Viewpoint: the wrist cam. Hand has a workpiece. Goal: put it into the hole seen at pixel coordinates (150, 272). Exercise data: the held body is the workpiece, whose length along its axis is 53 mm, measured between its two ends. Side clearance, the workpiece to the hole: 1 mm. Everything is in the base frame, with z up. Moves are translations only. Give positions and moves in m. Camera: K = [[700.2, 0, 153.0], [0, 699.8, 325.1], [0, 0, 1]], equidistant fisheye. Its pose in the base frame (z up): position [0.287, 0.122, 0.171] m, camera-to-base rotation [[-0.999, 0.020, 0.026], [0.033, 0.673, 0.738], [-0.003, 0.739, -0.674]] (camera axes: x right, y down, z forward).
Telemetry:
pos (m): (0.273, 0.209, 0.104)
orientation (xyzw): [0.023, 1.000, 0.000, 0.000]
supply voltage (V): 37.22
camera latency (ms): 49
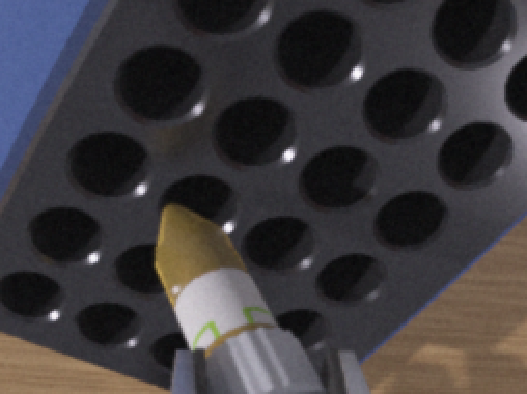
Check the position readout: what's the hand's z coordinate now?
0.104 m

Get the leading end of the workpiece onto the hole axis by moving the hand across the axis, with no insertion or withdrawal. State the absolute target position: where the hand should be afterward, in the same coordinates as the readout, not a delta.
(0.278, 0.235, 0.104)
